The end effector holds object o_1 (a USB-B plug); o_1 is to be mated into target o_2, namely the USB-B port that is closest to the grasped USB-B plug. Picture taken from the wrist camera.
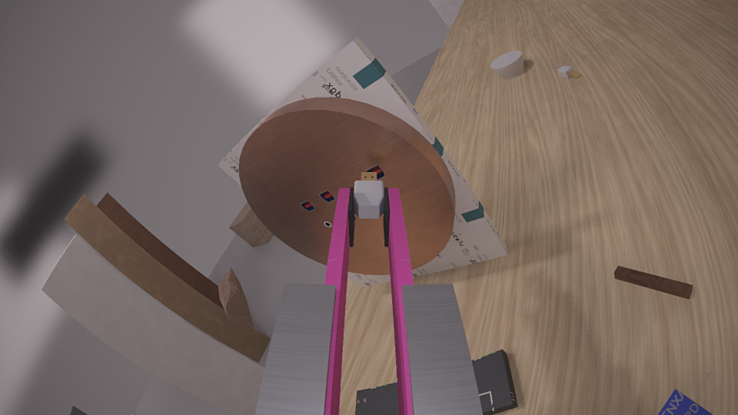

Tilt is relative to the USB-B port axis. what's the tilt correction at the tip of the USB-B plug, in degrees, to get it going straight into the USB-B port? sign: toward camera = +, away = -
+17°
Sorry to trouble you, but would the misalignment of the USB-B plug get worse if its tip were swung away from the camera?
Yes
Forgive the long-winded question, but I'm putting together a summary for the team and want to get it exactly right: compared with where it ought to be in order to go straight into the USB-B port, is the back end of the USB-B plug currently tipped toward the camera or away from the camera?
Toward
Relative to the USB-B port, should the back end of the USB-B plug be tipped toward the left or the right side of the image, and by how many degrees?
Toward the left side, 10 degrees
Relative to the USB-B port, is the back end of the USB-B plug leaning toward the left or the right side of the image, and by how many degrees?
Toward the right side, 10 degrees
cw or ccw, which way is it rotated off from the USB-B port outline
cw
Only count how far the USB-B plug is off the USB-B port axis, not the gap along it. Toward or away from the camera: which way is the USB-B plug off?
Toward the camera
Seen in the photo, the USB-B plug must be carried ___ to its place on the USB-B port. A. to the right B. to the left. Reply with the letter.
A
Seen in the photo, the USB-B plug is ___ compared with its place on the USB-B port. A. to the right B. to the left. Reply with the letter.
B
